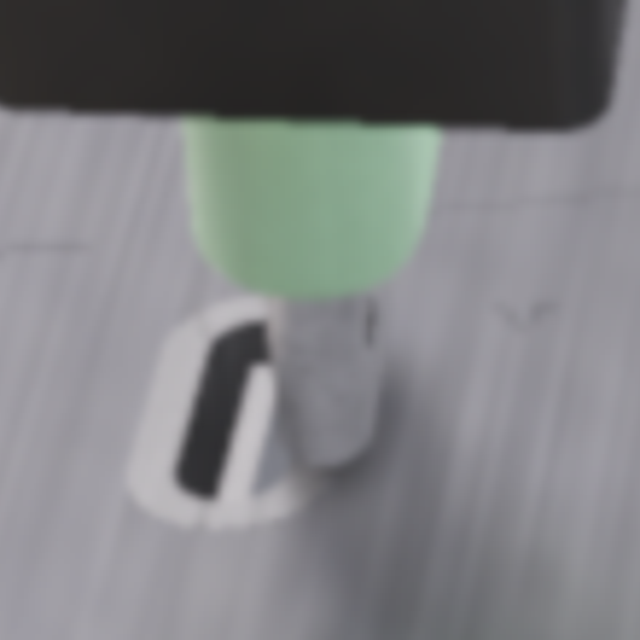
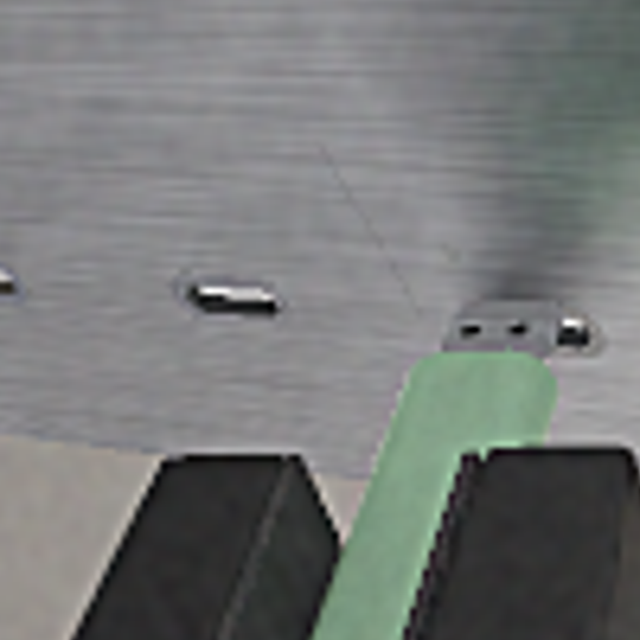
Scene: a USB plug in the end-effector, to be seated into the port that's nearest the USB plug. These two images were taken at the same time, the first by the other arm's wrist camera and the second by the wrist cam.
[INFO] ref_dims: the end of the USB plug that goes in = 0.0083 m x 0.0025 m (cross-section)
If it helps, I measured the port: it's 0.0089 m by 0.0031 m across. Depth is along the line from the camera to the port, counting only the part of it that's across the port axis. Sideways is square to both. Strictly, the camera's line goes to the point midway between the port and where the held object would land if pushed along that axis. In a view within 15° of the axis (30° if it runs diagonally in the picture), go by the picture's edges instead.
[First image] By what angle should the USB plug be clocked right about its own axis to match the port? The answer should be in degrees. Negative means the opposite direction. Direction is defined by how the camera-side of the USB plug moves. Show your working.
Across its leading end, its midline runs from x=292, y=362 to x=385, y=366
Matched to the port, that would run from x=292, y=362 to x=385, y=366
So it's rolled about 0°
=> 0
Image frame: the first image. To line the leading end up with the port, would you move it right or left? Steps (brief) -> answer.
Leading end at x=338, y=364, port at x=247, y=409
Gap along the axis ≈ 0.8 mm
Pushed straight in, it lands at x=341, y=390
Its miss has a component of 95.9 px right
Scale that way ≈ 37.54 px/mm
Offset = 95.9 / 37.54 = 2.6 mm
=> Left
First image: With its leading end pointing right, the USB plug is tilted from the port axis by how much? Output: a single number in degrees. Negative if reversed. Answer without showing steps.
-1
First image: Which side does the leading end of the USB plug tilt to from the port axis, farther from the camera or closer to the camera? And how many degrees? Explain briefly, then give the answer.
Leading end at x=338, y=364
10 mm back along its center line: x=316, y=79
If it were straight, that would be at x=303, y=40
The difference has a component of 34.3 px closer to the camera
At about 19.5 px/mm, that's 34.3 / 19.5 = 1.8 mm
Its tail end leans asin(1.8 / 10) = 10° that way, so its leading end points farther from the camera
=> 10° farther
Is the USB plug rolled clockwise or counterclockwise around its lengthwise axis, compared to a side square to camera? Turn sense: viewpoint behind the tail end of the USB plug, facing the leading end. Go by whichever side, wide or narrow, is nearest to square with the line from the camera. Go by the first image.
Clockwise
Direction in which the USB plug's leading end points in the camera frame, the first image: [0.07, 0.75, 0.66]
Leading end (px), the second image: x=510, y=311
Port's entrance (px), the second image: x=535, y=328
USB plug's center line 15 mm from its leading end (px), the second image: x=455, y=465
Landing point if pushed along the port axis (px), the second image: x=514, y=303
